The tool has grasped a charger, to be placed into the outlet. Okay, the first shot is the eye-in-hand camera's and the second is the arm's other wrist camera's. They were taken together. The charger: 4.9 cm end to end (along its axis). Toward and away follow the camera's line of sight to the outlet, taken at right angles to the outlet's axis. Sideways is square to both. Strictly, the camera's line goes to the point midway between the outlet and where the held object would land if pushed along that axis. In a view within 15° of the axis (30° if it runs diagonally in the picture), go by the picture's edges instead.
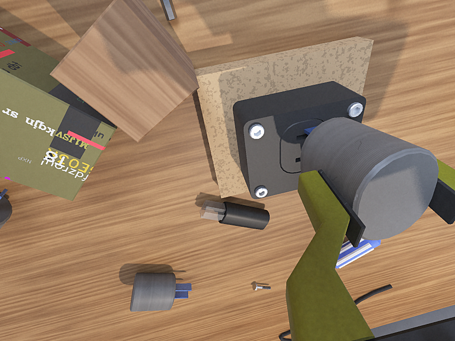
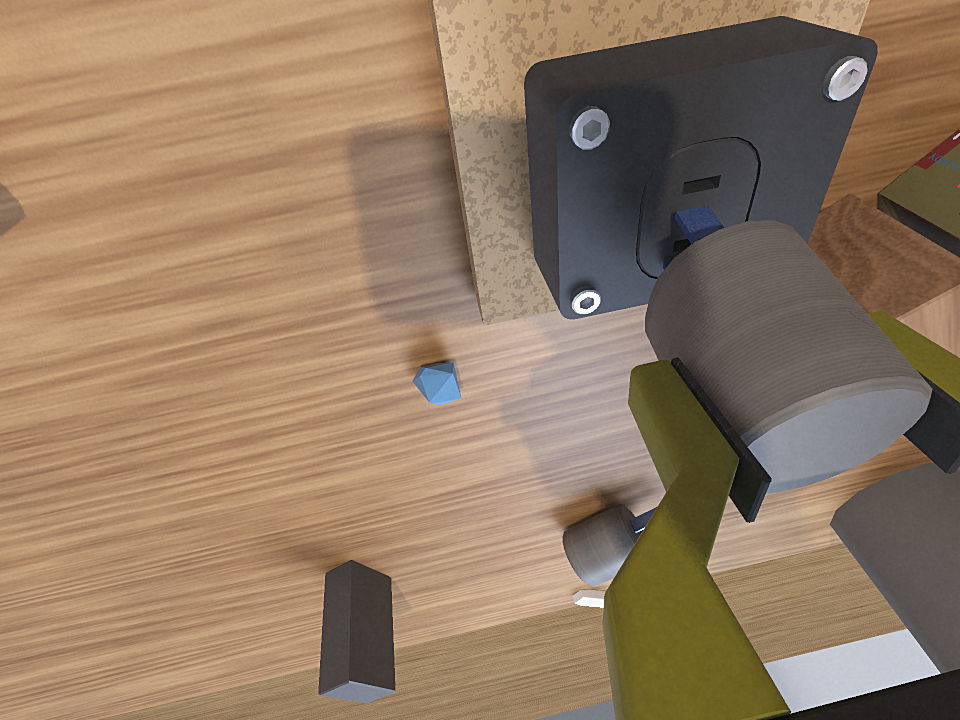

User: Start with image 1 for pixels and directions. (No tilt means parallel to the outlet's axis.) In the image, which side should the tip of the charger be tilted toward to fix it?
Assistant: Right

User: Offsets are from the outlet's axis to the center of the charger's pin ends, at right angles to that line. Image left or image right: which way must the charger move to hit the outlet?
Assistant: Image left

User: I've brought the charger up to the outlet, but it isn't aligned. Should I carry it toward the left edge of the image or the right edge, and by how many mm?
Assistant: The left edge, 4.2 mm

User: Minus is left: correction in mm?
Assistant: -4.2 mm

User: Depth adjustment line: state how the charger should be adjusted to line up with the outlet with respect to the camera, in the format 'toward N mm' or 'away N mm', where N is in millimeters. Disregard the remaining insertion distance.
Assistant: away 1.5 mm

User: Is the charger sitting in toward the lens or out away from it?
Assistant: in

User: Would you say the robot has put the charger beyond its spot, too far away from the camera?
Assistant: No

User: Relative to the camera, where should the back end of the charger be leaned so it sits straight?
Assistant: Away from the camera
